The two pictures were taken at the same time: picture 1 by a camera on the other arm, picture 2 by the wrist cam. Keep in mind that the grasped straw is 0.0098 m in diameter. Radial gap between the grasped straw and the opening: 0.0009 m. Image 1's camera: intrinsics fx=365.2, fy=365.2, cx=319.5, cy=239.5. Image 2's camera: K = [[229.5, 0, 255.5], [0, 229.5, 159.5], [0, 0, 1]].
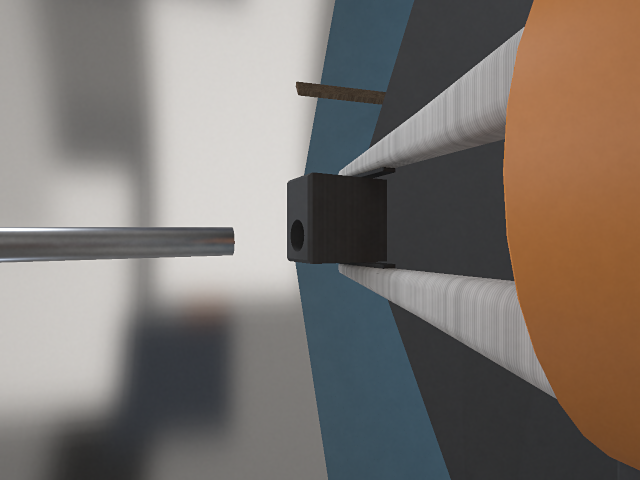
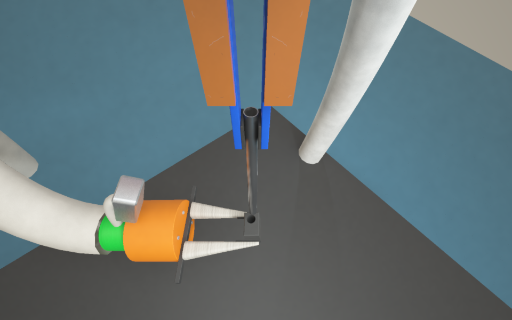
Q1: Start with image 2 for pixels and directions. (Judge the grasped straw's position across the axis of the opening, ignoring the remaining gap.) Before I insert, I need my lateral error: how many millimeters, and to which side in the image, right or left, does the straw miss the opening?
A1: 4.9 mm, right

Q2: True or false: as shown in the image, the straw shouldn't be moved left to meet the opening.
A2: False

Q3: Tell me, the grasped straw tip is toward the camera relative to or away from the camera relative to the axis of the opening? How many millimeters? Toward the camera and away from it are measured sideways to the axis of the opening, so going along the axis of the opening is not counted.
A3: 0.6 mm away

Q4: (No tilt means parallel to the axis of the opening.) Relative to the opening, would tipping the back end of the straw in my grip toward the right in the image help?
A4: No

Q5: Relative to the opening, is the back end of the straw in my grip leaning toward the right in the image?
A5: Yes
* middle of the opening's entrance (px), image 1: (297, 235)
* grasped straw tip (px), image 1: (232, 241)
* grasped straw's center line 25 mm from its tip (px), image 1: (151, 242)
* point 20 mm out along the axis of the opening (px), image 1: (242, 235)
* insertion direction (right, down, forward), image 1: [0.88, 0.00, 0.48]
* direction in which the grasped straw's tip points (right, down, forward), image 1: [0.92, -0.02, 0.40]
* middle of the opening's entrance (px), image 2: (251, 219)
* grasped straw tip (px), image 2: (252, 211)
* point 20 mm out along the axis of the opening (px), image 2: (249, 213)
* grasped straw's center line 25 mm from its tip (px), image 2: (252, 202)
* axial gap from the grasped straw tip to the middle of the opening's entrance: 22.4 mm
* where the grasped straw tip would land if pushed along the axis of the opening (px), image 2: (254, 217)
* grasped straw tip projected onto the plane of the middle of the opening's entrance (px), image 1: (291, 241)

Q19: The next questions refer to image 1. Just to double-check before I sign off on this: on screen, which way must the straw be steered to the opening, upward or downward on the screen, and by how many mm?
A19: Upward, 2.0 mm

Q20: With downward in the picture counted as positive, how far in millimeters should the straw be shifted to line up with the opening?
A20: -2.0 mm
